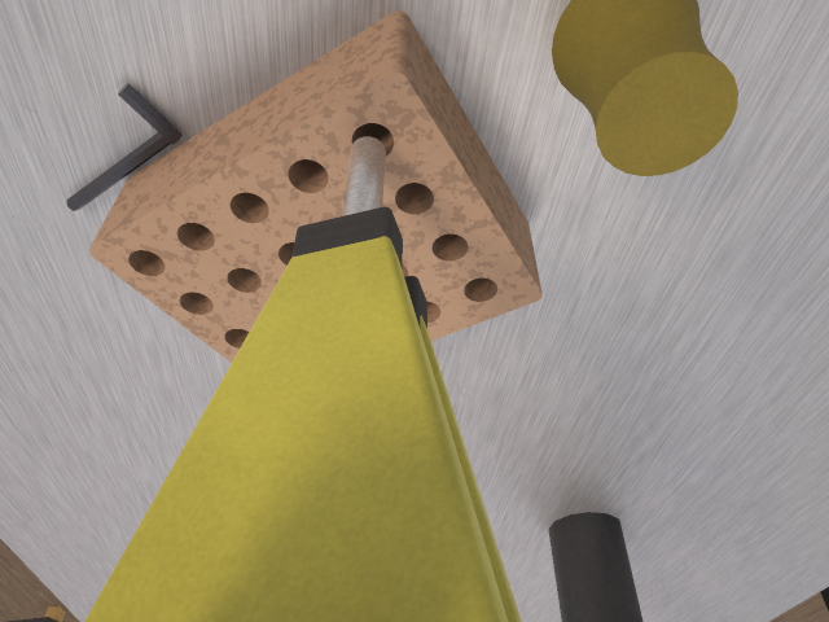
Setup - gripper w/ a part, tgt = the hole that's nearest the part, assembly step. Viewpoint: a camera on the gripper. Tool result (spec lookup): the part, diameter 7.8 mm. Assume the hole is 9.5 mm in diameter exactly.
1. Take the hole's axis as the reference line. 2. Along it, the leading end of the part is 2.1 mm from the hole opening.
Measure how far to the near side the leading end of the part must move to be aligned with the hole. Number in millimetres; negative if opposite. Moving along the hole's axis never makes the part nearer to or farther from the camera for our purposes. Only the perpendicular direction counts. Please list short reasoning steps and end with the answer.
Tip at (368, 149), hole at (372, 142)
Gap along the axis ≈ 2.1 mm
Pushed straight in, it lands at (369, 144)
Its miss has a component of 2.6 px to the far side
Scale that way ≈ 3.87 px/mm
Offset = 2.6 / 3.87 = 0.7 mm
Final answer: +0.7
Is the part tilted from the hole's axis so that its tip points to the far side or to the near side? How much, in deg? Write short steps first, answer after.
Tip at (368, 149)
20 mm back along its center line: (363, 204)
If it were straight, that would be at (363, 204)
The difference has a component of 0.0 px to the near side
At about 3.97 px/mm, that's 0.0 / 3.97 = 0.0 mm
Its back end leans asin(0.0 / 20) = 0° that way
Final answer: 0°
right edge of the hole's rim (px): (393, 144)
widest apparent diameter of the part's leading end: 25 px
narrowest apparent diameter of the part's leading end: 21 px
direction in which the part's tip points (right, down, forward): [0.00, -0.73, 0.68]
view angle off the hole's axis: 32°
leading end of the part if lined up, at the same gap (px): (372, 147)
